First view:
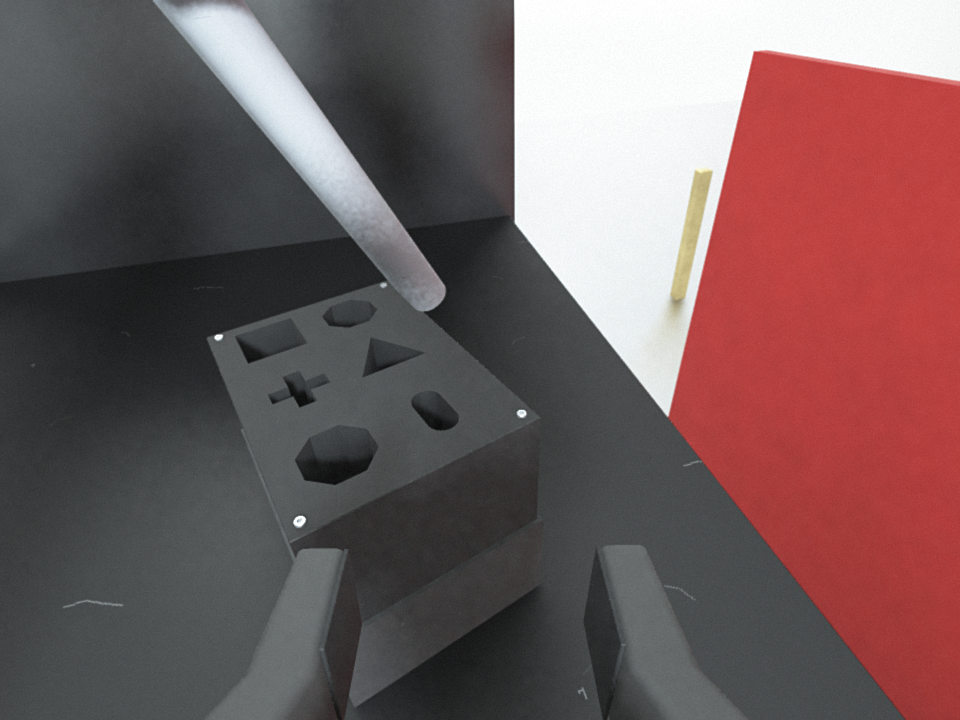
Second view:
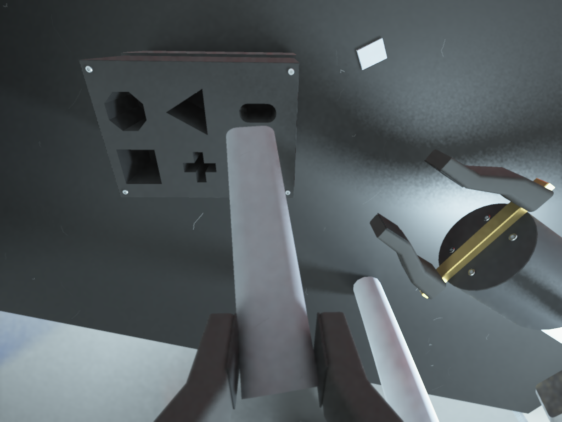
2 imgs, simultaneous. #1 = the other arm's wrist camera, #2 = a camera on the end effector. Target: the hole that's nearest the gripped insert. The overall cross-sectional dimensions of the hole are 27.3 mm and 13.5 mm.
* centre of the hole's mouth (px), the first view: (434, 409)
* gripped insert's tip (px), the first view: (418, 285)
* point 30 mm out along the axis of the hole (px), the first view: (427, 351)
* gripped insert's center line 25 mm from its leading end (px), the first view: (382, 239)
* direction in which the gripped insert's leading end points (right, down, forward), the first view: [0.36, 0.47, 0.81]
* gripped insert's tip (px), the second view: (250, 135)
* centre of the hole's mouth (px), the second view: (257, 113)
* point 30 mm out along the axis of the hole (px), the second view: (255, 123)
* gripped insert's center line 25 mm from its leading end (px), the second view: (254, 170)
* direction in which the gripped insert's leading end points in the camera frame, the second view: [-0.14, -0.85, 0.51]
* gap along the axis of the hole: 58.2 mm
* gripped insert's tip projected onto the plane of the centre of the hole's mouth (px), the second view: (256, 113)
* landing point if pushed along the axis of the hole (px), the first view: (433, 408)
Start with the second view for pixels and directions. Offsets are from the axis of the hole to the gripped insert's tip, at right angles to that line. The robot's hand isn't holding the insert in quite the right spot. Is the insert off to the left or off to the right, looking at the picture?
It's off to the left.
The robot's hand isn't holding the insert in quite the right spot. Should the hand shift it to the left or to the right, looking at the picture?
It should shift it to the right.
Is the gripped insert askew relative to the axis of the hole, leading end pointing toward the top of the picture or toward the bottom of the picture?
up
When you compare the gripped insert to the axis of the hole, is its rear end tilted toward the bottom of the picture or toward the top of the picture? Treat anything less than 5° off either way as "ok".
down
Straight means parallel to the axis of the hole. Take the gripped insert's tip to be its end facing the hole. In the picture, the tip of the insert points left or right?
left
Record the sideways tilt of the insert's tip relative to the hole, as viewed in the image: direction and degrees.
Left, 7°
